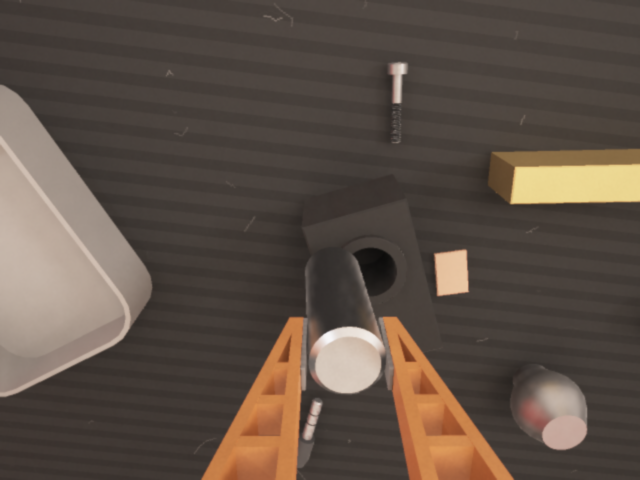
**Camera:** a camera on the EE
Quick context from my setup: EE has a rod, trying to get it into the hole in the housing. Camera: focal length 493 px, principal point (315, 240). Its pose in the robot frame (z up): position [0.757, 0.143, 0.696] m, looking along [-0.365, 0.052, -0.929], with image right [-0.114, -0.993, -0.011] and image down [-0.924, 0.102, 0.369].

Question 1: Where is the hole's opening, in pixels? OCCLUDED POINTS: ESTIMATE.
(369, 272)
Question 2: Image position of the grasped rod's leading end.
(332, 270)
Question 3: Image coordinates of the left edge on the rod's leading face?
(309, 273)
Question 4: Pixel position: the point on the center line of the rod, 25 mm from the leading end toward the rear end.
(336, 295)
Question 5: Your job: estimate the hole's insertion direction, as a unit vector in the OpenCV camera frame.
[0.01, -0.37, 0.93]
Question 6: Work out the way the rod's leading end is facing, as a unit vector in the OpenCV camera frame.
[-0.04, -0.33, 0.94]
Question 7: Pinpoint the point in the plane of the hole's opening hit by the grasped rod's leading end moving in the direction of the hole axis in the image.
(331, 265)
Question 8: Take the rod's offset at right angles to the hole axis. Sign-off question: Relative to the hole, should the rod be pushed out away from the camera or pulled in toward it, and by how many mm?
Out away from the camera, 6 mm
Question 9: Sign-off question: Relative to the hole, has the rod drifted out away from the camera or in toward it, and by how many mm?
In toward the camera, 6 mm
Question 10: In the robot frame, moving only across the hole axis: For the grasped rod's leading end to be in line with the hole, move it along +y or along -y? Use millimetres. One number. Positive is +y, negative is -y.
-17
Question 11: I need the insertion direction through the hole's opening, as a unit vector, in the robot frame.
[0.00, 0.00, -1.00]
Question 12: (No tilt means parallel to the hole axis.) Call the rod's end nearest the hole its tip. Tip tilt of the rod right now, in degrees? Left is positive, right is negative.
+3°
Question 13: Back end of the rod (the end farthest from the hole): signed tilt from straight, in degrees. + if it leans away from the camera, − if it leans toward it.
-2°
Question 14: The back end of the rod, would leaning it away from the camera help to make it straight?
Yes
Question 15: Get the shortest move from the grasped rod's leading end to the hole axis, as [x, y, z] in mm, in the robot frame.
[-5.3, -16.8, 0.0]
